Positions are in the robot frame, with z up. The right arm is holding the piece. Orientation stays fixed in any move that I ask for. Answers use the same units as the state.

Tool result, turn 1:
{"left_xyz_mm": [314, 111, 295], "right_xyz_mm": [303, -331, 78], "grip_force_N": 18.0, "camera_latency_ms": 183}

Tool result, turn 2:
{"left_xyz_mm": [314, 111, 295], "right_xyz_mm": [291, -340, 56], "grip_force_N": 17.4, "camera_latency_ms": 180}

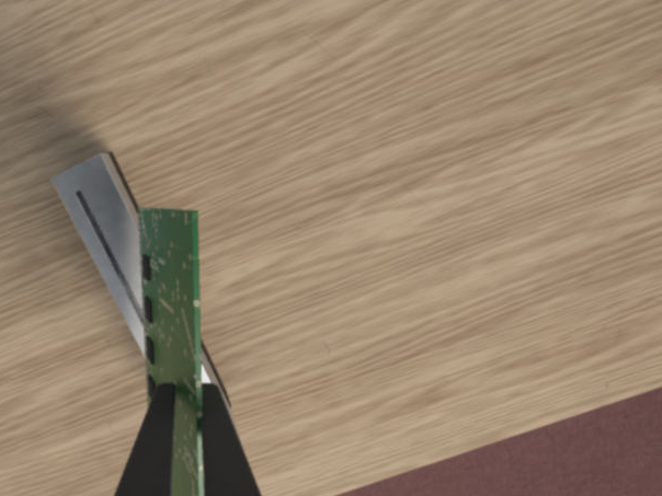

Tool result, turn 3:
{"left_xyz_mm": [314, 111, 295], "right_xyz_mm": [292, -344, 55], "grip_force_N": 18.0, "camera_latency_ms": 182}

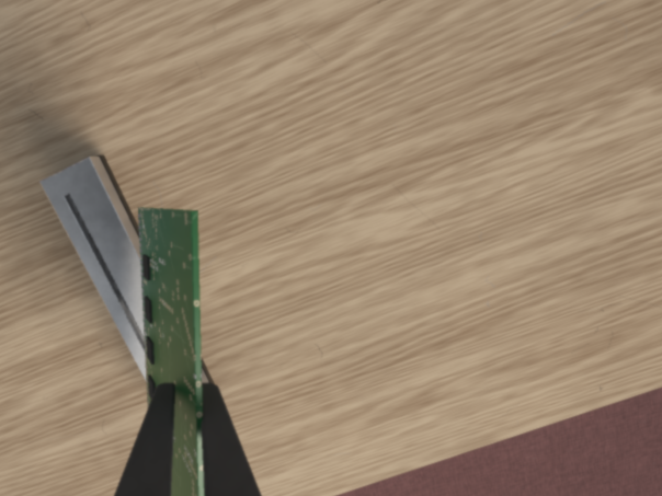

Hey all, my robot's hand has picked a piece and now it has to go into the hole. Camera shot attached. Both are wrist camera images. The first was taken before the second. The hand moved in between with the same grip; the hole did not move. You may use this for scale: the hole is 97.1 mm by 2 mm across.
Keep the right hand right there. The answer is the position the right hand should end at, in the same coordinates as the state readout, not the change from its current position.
[292, -344, 55]
